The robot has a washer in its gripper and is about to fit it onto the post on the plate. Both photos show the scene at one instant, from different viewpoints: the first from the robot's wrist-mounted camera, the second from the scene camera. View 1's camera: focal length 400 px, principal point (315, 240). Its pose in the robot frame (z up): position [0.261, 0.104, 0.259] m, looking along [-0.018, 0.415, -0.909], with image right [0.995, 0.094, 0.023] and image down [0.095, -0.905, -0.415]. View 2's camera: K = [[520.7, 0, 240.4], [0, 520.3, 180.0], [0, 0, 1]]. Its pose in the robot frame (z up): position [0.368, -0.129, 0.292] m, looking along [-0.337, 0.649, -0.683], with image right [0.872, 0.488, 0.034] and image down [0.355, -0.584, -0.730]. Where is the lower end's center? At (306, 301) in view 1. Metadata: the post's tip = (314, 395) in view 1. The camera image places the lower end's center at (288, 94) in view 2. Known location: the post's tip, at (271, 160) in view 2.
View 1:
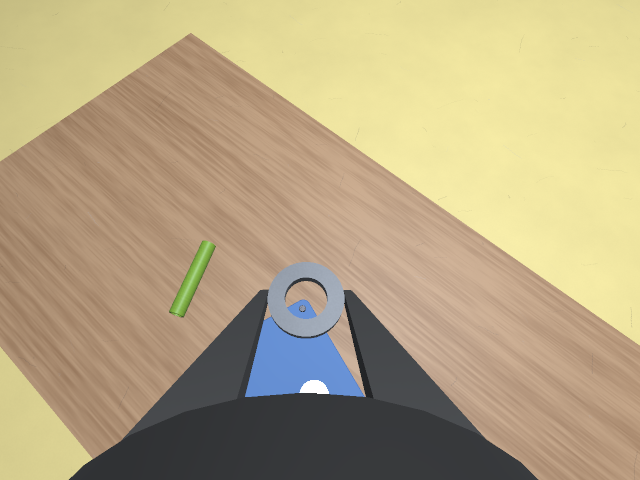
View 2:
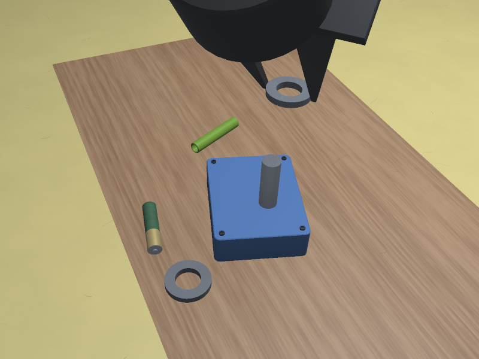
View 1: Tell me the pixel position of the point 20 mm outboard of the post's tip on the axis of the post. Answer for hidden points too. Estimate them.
(315, 392)
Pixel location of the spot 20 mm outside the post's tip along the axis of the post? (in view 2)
(274, 137)
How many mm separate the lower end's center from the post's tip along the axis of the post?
30.0 mm
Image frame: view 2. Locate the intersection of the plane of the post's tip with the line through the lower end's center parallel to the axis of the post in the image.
(284, 129)
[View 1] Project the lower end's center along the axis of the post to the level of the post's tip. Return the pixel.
(306, 317)
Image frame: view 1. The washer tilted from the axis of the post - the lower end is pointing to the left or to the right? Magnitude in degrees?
0°
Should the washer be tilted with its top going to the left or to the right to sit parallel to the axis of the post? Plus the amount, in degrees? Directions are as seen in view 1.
0°
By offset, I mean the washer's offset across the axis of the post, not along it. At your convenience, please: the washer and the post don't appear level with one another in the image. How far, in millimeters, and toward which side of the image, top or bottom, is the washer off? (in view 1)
Toward the top, 35.5 mm
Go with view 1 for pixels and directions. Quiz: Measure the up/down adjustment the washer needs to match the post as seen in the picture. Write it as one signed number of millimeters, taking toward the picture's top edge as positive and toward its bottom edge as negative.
-35.5 mm
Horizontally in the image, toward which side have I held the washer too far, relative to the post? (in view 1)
The left.
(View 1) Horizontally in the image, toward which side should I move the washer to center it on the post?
The right.
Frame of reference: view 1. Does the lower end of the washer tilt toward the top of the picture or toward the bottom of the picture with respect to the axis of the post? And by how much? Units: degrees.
0°
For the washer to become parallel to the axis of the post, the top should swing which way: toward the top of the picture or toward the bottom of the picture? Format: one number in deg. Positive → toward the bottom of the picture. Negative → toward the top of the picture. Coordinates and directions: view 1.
0
